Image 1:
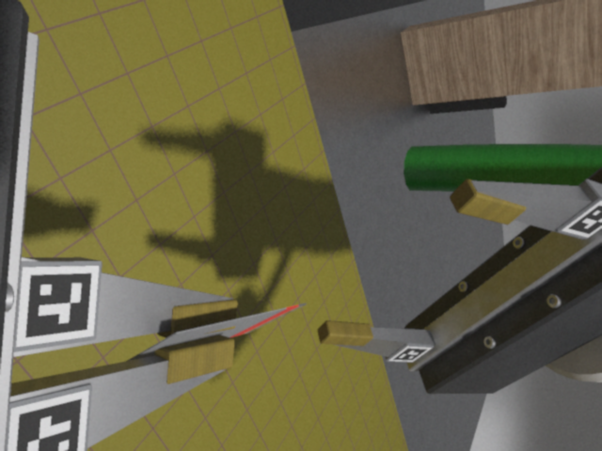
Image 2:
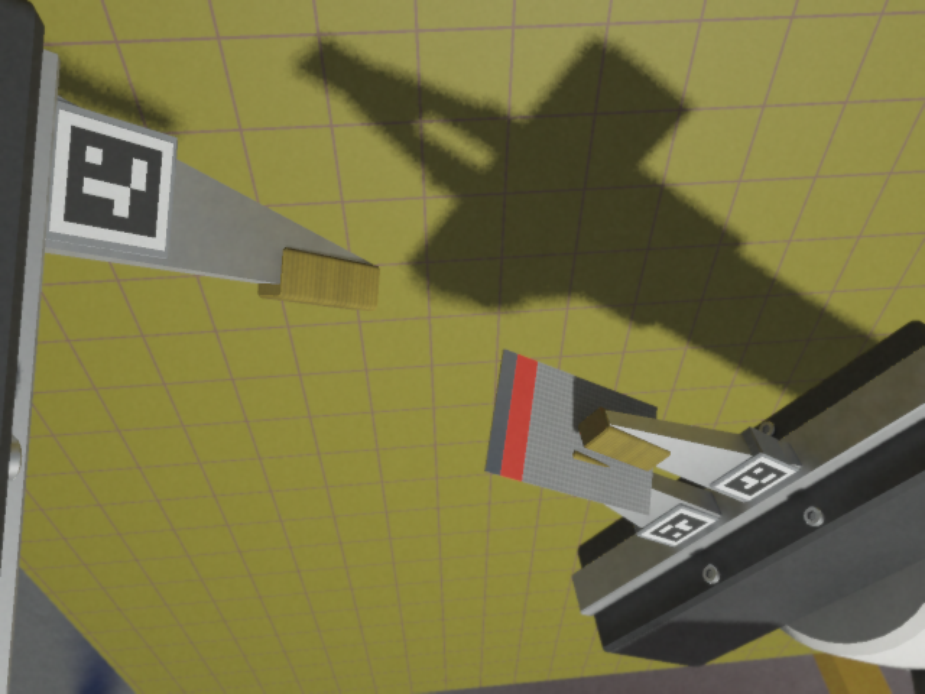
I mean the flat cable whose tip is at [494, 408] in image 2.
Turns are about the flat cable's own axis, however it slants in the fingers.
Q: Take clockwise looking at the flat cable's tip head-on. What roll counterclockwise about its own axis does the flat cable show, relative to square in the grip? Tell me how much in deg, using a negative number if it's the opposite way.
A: -30
